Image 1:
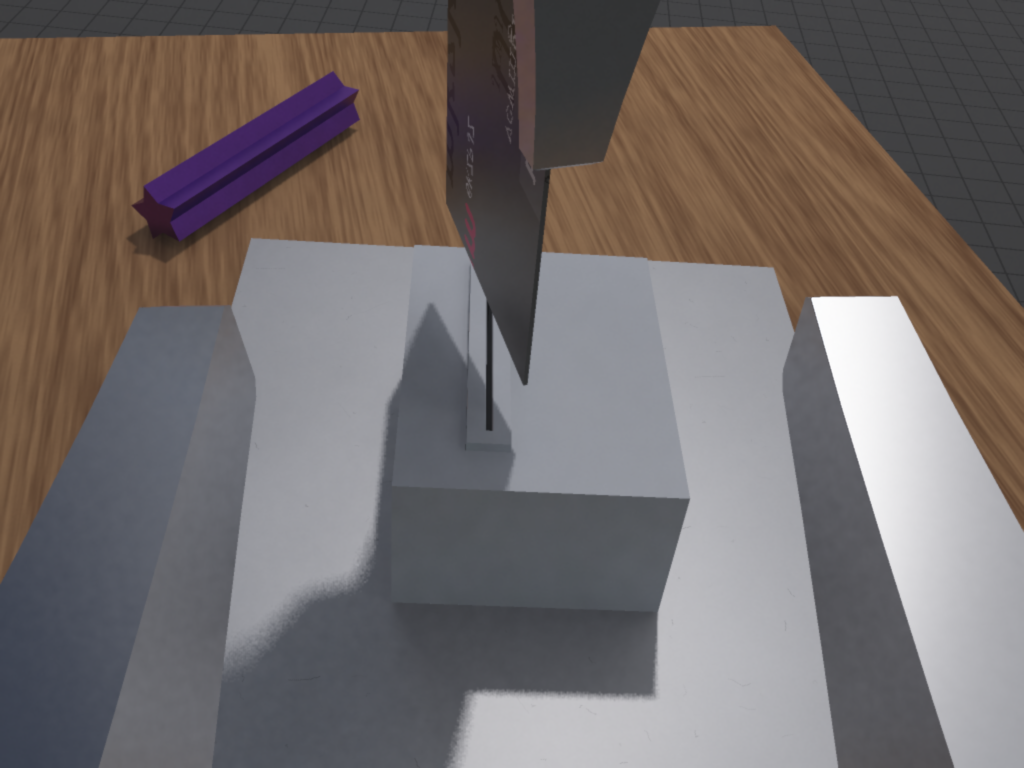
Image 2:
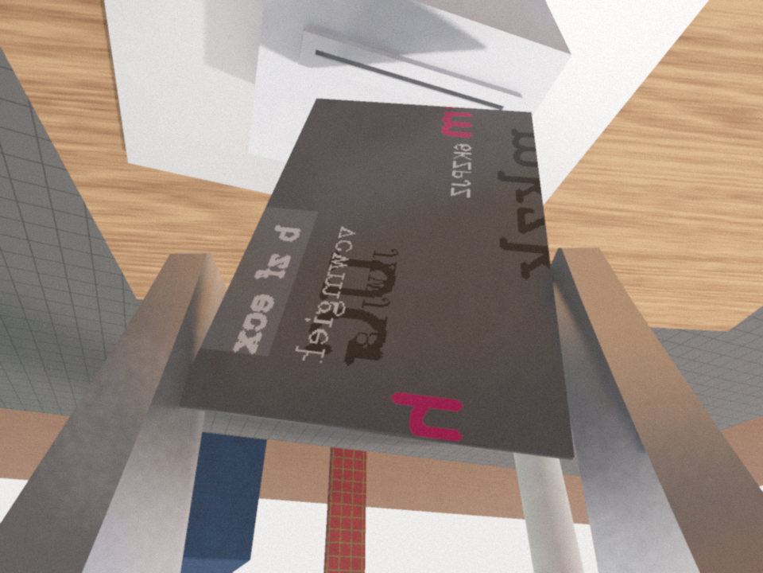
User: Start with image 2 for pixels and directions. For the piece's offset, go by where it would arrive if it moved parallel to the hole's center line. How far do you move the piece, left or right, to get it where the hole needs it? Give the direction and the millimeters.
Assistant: 1.4 mm left

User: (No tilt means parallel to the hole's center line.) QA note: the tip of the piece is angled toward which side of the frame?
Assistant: Right

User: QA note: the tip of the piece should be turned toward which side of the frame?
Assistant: Left

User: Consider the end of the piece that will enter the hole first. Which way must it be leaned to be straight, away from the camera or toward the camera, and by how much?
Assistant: Toward the camera, 5°

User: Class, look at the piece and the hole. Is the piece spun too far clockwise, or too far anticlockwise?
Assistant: anticlockwise

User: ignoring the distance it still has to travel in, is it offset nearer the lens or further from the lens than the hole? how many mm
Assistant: nearer the lens, 1.6 mm
